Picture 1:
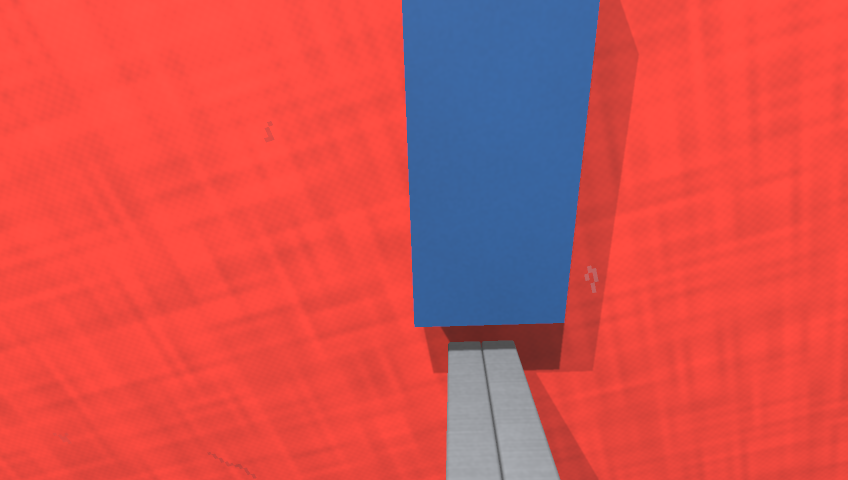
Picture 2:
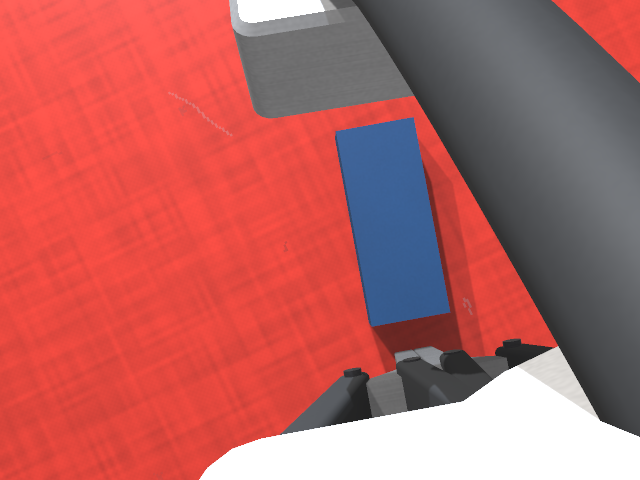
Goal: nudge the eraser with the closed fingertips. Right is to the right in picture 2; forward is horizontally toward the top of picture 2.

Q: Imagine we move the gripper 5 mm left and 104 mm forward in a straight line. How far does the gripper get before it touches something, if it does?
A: About 10 mm
